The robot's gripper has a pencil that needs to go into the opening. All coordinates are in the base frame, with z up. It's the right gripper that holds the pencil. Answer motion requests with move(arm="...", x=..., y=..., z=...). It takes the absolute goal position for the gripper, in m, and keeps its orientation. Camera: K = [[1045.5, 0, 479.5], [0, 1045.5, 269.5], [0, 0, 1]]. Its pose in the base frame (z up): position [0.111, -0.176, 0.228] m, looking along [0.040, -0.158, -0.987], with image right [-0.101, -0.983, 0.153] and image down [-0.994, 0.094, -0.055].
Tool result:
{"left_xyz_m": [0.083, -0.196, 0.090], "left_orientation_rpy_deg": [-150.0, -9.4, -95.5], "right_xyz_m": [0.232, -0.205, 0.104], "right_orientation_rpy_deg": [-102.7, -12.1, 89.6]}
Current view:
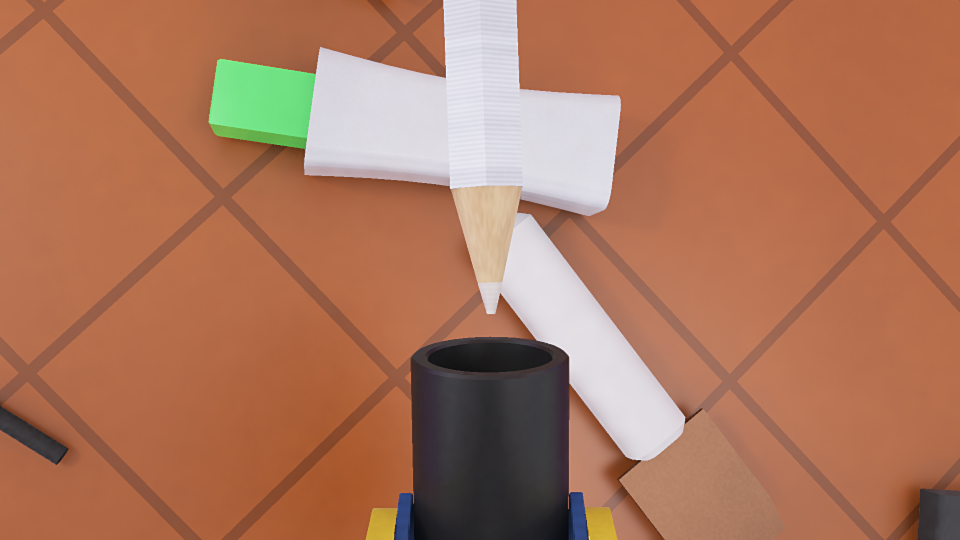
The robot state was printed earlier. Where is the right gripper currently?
[0.232, -0.205, 0.104]

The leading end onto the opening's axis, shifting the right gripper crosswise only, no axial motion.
move(arm="right", x=0.233, y=-0.205, z=0.101)
